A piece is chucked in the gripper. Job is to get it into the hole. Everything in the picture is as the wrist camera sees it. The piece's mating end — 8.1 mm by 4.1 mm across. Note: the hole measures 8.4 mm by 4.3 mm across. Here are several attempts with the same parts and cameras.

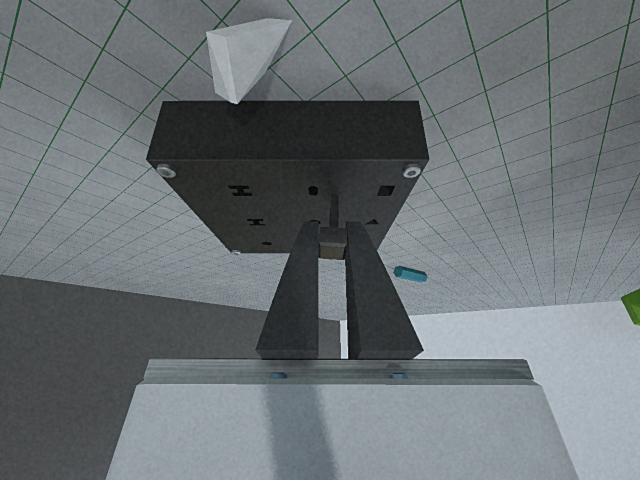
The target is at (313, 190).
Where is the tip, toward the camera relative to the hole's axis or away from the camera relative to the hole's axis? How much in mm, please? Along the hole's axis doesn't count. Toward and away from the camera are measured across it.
7.3 mm away
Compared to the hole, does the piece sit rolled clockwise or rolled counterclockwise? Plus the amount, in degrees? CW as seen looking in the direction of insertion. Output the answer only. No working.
0°
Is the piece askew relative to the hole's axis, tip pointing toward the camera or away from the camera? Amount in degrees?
16° away
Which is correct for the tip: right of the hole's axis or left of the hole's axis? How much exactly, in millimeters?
10.2 mm right
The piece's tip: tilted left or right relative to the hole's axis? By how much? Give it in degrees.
4° right
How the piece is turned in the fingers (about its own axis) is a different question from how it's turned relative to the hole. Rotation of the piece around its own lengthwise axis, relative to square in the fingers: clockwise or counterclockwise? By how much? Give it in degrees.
1° clockwise
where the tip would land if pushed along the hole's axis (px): (334, 198)
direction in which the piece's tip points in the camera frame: [0.08, -0.78, 0.62]

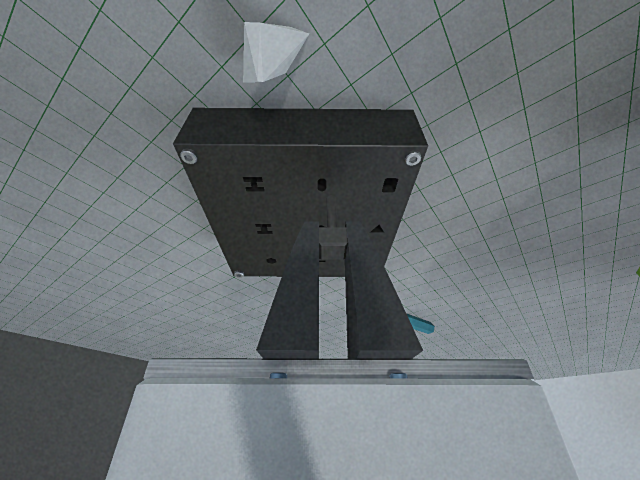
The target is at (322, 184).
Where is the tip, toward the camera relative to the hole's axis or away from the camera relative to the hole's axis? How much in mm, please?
3.4 mm away
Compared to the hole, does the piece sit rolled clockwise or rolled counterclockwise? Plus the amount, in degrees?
1° counterclockwise
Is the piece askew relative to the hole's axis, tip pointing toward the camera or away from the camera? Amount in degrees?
1° away
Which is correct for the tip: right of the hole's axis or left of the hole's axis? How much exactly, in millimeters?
4.1 mm right
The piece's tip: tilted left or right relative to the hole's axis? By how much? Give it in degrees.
0°
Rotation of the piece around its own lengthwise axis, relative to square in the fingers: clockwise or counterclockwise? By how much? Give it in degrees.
0°
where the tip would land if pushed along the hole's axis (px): (330, 189)
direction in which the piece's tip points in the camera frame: [0.00, -0.77, 0.64]

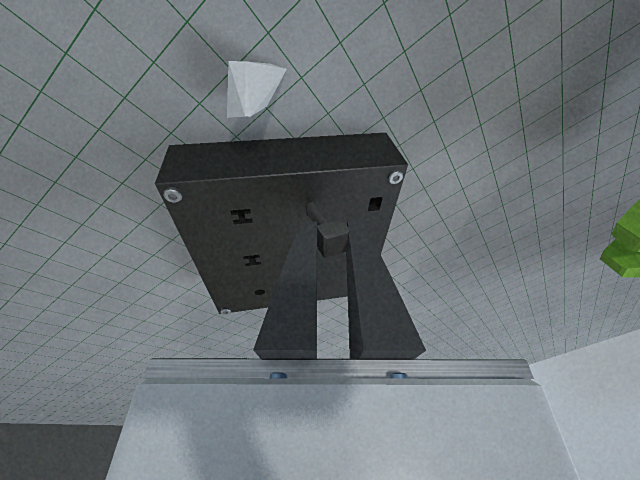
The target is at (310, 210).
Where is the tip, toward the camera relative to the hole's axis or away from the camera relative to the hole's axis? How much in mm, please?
1.5 mm toward
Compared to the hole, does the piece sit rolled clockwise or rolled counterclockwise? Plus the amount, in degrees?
0°
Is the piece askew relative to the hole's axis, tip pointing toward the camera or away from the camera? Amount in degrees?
9° away
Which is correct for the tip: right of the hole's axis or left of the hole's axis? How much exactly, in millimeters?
0.3 mm right
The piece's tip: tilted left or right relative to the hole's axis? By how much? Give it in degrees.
14° left
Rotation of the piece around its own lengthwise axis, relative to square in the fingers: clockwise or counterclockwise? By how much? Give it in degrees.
2° counterclockwise
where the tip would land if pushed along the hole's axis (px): (310, 207)
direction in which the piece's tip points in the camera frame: [-0.37, -0.55, 0.75]
